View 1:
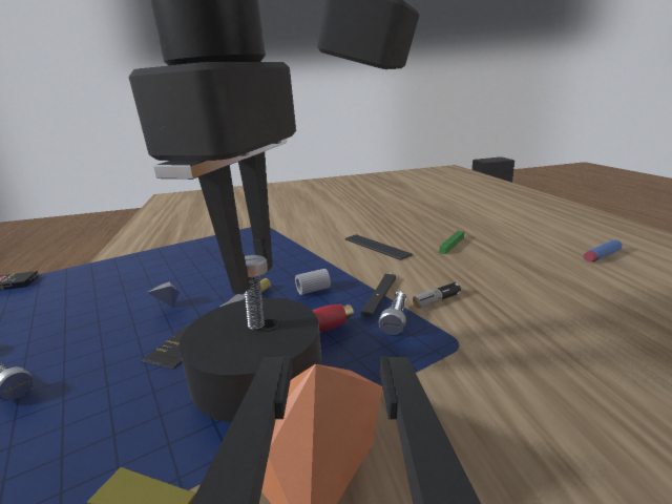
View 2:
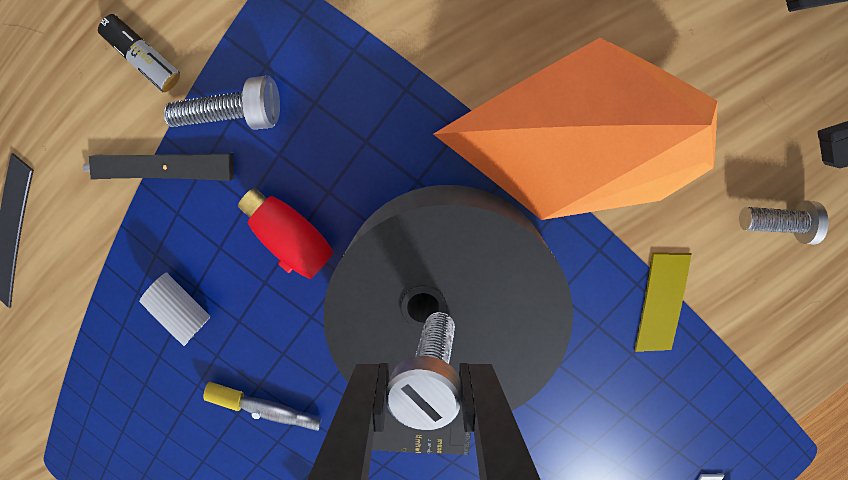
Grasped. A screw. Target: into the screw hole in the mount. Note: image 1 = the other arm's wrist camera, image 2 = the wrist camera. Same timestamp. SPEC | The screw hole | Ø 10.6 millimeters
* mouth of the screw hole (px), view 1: (268, 323)
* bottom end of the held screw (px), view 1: (256, 325)
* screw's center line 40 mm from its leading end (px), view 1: (250, 264)
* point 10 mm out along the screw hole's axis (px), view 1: (266, 309)
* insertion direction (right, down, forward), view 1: [0.06, 0.93, 0.37]
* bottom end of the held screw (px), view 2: (440, 325)
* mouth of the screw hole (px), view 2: (423, 308)
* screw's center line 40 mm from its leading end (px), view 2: (423, 395)
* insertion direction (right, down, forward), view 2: [0.04, -0.30, 0.95]
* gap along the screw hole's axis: 0.6 mm
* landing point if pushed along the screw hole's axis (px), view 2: (440, 324)
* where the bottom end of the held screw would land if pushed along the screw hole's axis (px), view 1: (256, 326)

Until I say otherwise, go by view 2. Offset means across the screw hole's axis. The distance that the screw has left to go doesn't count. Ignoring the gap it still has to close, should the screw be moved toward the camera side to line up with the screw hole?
Yes

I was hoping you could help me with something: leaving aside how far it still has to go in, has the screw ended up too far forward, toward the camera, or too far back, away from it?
back

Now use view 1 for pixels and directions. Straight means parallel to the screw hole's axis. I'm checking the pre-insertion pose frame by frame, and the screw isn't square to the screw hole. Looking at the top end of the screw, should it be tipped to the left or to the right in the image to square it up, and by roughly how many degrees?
To the left, about 3.0°

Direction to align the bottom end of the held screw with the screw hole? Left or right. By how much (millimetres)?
right, 7.9 mm
